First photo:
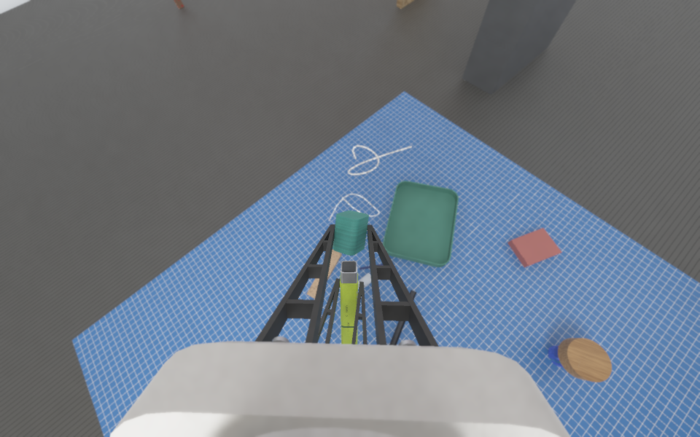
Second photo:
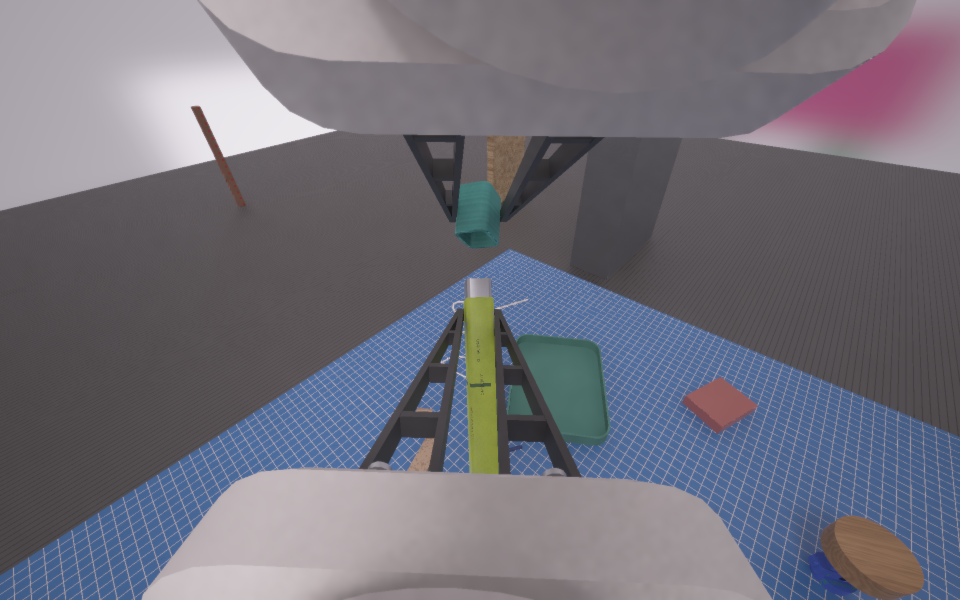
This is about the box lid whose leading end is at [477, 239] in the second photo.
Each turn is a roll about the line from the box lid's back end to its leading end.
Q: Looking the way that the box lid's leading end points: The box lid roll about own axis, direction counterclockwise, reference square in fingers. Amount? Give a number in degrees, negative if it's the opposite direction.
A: -27

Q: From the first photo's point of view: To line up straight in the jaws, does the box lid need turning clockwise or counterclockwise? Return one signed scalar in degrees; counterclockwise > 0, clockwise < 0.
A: 27

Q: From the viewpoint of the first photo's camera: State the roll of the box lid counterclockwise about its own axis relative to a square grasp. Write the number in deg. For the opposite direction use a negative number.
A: -27

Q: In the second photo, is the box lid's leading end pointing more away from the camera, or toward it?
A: Toward
